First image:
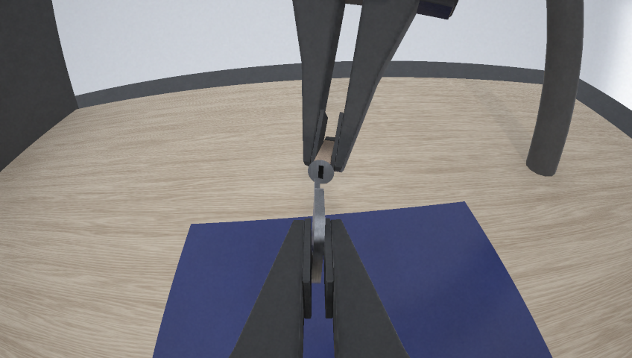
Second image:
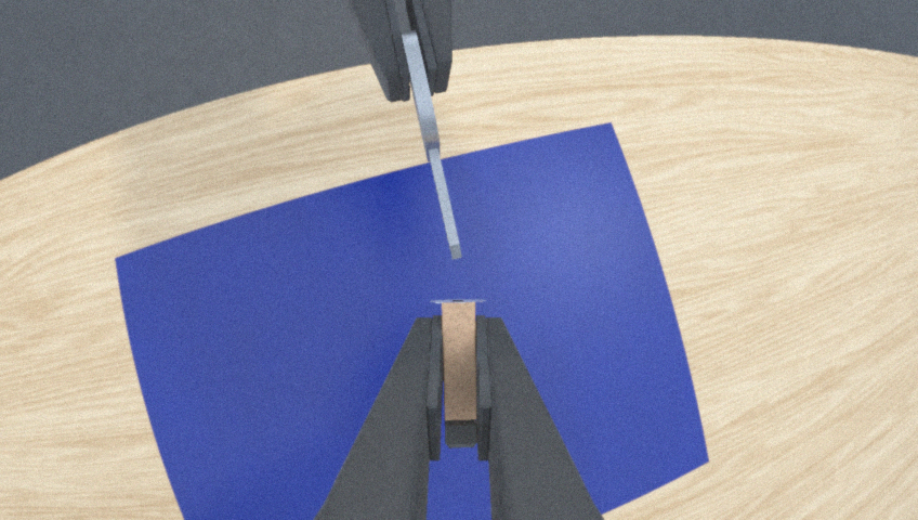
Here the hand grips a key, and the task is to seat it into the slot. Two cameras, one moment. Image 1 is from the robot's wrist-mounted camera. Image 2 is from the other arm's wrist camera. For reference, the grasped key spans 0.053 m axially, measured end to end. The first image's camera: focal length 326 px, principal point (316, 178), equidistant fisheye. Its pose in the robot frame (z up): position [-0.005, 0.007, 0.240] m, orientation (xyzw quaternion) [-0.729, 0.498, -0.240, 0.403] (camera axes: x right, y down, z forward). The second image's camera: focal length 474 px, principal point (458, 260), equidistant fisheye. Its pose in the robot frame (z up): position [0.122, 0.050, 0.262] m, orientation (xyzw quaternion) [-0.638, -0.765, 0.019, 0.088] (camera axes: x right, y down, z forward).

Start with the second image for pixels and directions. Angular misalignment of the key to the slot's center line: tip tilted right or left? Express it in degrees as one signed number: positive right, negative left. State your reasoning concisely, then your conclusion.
Tip at (457, 258)
50 mm back along its center line: (412, 58)
If it were straight, that would be at (453, 55)
The difference has a component of 41.0 px left
At about 4.08 px/mm, that's 41.0 / 4.08 = 10.0 mm
Its back end leans asin(10.0 / 50) = 12° that way, so its tip points right
=> +12
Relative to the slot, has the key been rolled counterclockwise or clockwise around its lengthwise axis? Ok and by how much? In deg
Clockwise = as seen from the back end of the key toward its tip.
0°
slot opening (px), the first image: (320, 172)
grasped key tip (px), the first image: (316, 181)
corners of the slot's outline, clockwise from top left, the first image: (318, 165), (323, 165), (322, 178), (317, 178)
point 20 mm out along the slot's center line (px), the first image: (312, 193)
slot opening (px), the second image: (457, 301)
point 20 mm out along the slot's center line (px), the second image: (456, 213)
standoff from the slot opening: 9.6 mm
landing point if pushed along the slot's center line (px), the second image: (457, 301)
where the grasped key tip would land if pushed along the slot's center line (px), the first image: (320, 171)
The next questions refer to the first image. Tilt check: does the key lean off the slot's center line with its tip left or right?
left
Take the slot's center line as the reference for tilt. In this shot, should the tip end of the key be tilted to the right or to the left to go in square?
It should be tilted to the right.
